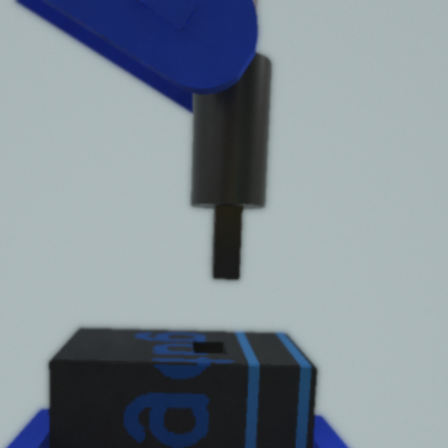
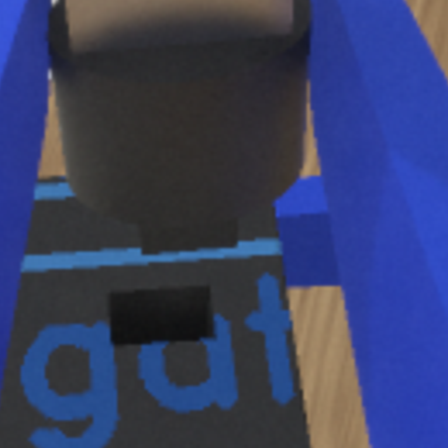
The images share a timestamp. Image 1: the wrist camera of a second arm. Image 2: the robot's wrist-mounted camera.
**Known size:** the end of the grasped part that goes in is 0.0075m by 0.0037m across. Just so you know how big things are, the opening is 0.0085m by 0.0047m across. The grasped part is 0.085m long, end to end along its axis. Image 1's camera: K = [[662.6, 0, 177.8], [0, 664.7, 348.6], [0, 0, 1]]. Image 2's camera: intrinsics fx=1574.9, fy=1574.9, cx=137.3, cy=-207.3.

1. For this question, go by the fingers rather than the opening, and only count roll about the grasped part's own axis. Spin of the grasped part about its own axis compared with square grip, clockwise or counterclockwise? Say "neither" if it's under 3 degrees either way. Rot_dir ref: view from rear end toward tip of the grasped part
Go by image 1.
Counterclockwise
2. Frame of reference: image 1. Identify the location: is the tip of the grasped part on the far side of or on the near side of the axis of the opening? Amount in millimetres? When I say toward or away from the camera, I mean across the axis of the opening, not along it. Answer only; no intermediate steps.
Near side, 2 mm
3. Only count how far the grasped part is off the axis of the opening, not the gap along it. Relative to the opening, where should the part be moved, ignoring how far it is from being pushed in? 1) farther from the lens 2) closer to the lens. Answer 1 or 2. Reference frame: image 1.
1
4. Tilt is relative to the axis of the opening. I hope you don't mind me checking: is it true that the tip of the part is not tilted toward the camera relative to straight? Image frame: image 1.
No
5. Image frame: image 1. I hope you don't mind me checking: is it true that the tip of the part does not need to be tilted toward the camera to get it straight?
Yes
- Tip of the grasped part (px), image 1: (224, 278)
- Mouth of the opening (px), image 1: (209, 347)
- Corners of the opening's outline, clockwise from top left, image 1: (192, 341), (223, 342), (227, 353), (193, 353)
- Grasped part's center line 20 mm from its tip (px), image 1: (230, 128)
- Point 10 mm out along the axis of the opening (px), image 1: (211, 278)
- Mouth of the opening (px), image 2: (161, 315)
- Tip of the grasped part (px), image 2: (187, 231)
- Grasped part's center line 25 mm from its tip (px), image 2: (179, 40)
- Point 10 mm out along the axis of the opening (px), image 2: (162, 254)
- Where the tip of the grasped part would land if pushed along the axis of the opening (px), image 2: (185, 293)
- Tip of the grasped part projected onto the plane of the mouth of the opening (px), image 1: (222, 350)
